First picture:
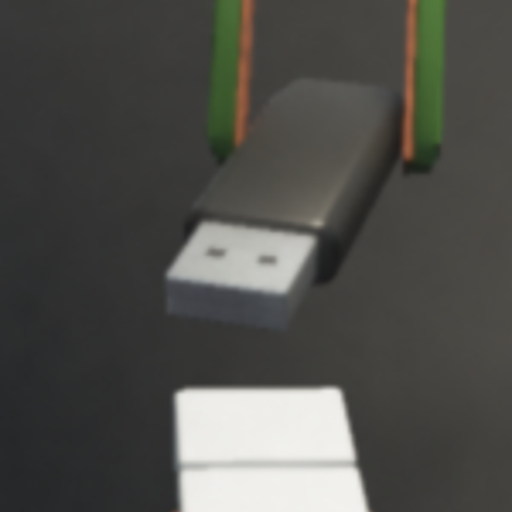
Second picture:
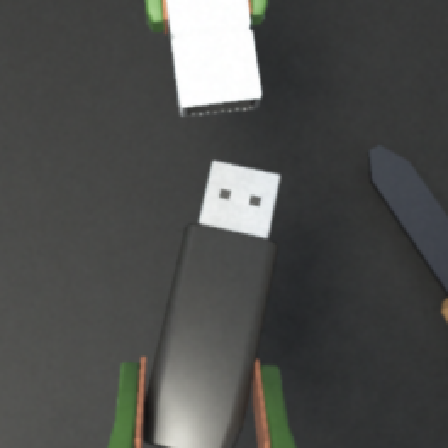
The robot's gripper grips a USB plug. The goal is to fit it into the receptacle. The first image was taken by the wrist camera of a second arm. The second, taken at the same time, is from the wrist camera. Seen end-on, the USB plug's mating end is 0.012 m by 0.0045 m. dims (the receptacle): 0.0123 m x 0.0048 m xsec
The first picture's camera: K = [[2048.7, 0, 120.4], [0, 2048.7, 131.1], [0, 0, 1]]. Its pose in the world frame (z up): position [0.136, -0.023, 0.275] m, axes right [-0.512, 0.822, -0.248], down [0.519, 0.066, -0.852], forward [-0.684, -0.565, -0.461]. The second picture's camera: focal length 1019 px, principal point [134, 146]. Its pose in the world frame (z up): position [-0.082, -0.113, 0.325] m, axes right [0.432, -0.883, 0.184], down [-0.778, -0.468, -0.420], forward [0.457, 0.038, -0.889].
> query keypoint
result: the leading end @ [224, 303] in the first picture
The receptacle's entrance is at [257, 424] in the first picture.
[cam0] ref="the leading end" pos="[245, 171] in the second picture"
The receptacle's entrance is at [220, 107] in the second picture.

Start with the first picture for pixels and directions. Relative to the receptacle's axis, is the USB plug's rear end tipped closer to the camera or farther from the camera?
Closer
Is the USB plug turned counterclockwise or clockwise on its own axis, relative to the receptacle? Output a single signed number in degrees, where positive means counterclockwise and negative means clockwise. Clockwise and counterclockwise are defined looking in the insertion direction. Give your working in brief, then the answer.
Across its leading end, its midline runs from [165, 295] to [285, 312]
Matched to the receptacle, that would run from [165, 295] to [285, 312]
So it's rolled about 0°
Answer: 0
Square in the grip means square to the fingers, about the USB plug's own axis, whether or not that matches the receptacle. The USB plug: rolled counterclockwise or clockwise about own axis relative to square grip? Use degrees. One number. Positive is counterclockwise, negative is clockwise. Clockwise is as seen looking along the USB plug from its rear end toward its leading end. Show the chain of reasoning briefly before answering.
Across its leading end, its midline runs from [165, 295] to [285, 312]
Square in the fingers, that would run from [165, 295] to [285, 312]
So it's rolled about 0°
Answer: 0
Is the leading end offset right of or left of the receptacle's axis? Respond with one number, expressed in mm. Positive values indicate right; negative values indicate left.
-1.6
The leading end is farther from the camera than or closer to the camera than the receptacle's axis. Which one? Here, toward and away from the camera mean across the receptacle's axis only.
Closer
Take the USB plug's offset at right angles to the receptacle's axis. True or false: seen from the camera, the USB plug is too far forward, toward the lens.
True
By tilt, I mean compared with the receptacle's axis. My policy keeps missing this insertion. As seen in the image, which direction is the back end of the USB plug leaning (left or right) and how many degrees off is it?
Right, 20 degrees
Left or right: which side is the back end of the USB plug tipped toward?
Right
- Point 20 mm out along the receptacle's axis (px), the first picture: [244, 329]
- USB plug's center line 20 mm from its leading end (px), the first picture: [280, 214]
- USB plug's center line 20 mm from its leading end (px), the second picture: [222, 280]
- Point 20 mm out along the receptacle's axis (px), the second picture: [235, 212]
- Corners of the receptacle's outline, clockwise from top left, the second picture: [187, 107], [255, 99], [253, 107], [187, 115]
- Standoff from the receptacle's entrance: 14.0 mm
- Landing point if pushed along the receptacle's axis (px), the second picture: [234, 96]
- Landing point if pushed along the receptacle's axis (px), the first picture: [232, 369]
